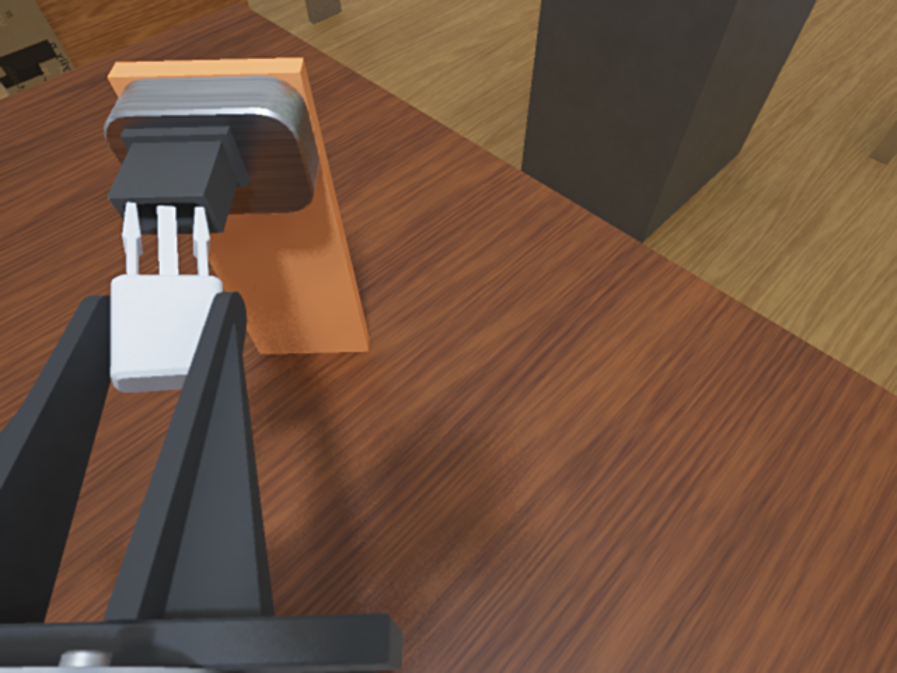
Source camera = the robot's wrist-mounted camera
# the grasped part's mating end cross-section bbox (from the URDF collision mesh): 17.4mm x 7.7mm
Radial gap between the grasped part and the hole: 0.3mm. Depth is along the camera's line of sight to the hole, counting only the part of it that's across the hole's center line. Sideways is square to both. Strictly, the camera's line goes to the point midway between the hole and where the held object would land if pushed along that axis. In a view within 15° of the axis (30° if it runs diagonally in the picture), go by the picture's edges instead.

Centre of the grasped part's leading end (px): (166, 215)
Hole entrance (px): (166, 216)
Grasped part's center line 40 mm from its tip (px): (172, 374)
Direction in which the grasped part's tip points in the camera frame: [-0.22, -0.91, 0.36]
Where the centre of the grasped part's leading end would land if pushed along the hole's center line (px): (169, 207)
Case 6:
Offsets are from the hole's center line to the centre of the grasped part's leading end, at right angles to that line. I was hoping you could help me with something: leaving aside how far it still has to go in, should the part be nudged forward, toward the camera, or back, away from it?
back
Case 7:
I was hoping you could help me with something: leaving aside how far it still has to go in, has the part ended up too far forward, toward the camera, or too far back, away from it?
forward
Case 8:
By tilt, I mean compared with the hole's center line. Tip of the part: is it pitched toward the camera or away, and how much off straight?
Toward, 3.5°
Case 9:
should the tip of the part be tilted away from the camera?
yes
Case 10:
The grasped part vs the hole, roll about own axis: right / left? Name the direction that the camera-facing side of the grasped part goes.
Right
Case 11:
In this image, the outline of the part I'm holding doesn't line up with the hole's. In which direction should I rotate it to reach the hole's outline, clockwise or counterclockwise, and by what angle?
Counterclockwise, 22.7°.
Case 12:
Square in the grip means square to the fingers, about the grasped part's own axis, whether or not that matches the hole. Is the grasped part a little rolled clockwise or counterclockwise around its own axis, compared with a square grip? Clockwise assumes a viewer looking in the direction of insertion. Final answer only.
Clockwise
